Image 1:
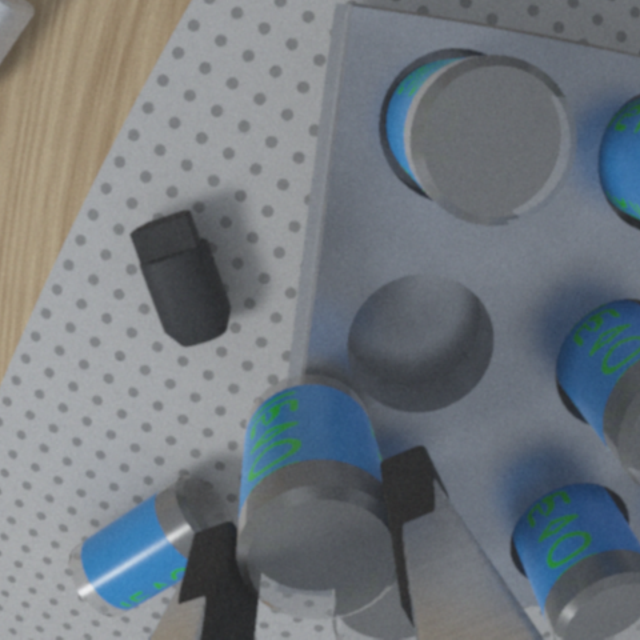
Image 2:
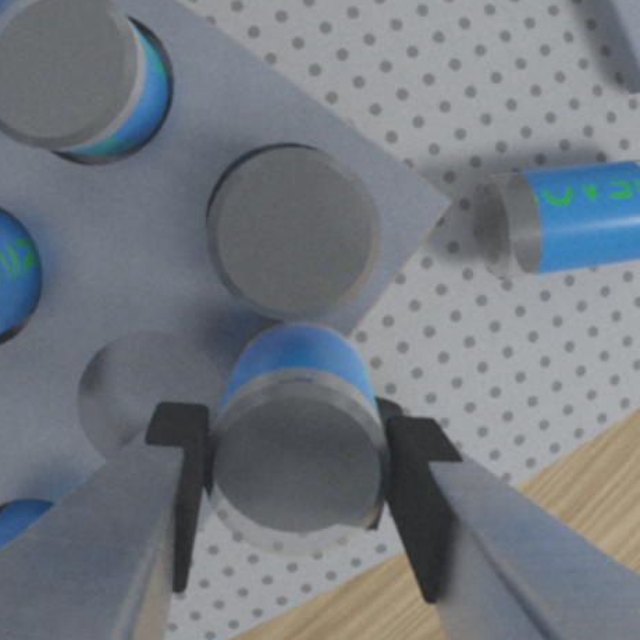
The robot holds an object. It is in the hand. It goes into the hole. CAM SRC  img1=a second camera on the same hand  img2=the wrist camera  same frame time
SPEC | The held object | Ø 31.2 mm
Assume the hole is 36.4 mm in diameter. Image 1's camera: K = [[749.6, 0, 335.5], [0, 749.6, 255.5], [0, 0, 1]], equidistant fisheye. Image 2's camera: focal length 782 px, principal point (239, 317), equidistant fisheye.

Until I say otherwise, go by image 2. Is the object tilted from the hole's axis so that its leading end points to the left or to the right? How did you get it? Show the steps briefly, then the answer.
Leading end at (299, 384)
50 mm back along its center line: (297, 459)
If it were straight, that would be at (315, 460)
The difference has a component of 18.4 px to the left
At about 5.79 px/mm, that's 18.4 / 5.79 = 3.2 mm
Its tail end leans asin(3.2 / 50) = 4° that way, so its leading end points to the right
=> Right

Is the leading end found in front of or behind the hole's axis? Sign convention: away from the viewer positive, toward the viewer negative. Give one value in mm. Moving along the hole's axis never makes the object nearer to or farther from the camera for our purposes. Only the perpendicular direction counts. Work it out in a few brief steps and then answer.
Image 2: leading end at (299, 384), hole at (151, 406)
Image 1: leading end at (307, 428), hole at (421, 345)
Let g be the gap along the axis, d the offset away from image 2's camera, and s the offset to the right in image 2
s ≈ 33.8 mm
In image 2 it looks -18.4 mm out along the axis: 0.32 g + 0.91 d - 0.27 s = -18.4
In image 1 it looks 10.0 mm out along the axis: 0.37 g - 0.93 d = 10.0
Solving: g = 0.7 mm, d = -10.5 mm
=> -10.5

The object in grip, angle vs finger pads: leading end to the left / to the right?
Right

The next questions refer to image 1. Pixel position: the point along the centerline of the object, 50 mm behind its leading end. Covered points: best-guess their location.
(319, 538)

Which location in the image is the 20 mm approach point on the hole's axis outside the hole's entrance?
(433, 377)

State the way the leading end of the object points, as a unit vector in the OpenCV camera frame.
[-0.08, -0.21, 0.97]

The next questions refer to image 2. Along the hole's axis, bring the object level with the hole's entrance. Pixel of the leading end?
(299, 383)

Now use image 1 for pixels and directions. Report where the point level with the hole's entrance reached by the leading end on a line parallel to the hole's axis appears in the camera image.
(308, 427)

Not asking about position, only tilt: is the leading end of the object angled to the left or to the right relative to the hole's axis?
Left
